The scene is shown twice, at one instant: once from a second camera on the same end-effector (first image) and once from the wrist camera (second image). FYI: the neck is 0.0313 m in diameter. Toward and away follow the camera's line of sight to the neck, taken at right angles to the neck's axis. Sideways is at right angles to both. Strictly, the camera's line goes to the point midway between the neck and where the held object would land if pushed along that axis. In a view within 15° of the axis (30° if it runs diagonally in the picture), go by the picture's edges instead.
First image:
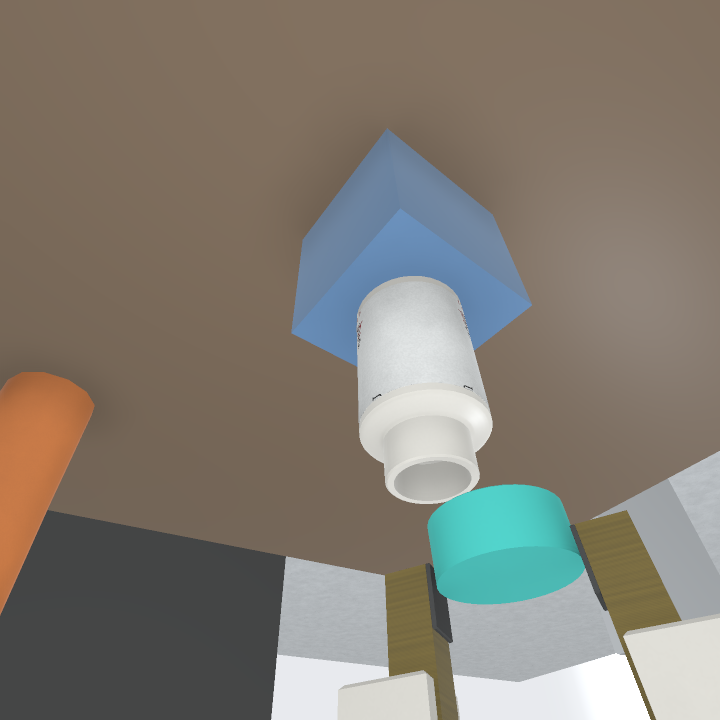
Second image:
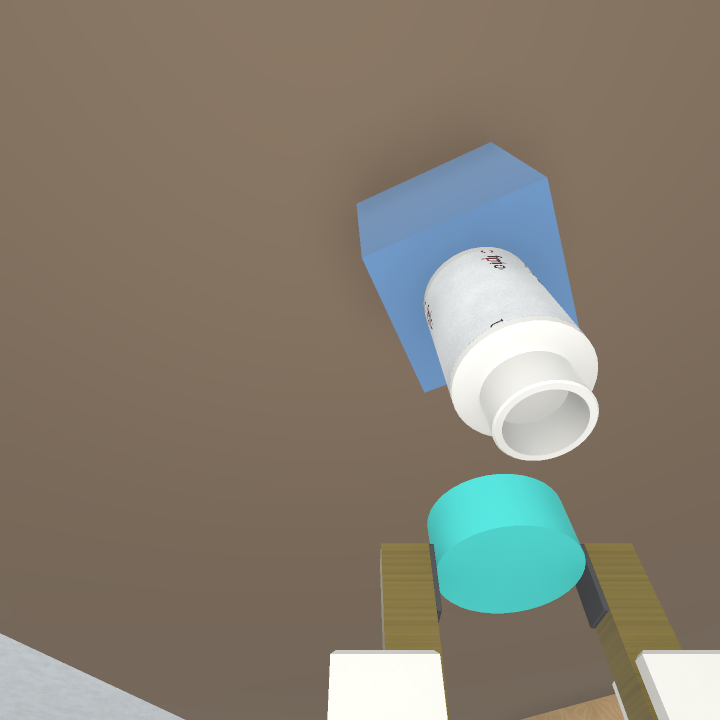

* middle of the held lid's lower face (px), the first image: (493, 519)
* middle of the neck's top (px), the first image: (432, 482)
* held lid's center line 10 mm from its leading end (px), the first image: (503, 556)
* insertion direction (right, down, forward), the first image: [-0.02, -0.71, 0.70]
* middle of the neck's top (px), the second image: (545, 424)
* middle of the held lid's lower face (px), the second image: (493, 519)
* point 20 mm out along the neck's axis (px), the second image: (573, 475)
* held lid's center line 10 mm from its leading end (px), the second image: (503, 553)
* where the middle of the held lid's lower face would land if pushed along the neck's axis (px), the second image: (473, 456)
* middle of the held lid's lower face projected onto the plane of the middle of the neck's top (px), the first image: (476, 445)
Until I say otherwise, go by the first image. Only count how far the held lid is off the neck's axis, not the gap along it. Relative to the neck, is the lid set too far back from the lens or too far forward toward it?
Too far forward toward the lens, 17.4 mm.
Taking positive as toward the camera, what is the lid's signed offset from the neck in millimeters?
+17.4 mm
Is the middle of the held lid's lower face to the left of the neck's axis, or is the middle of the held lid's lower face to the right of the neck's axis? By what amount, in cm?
1.57 cm right
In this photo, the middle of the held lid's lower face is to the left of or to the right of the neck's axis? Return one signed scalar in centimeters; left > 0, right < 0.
-1.57
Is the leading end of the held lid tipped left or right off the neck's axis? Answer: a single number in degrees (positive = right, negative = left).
-1.9
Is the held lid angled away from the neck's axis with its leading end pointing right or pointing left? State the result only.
left
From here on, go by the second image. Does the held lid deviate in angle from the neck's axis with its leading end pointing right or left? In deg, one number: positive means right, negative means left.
1.7
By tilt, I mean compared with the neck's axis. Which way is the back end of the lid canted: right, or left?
It's canted left.
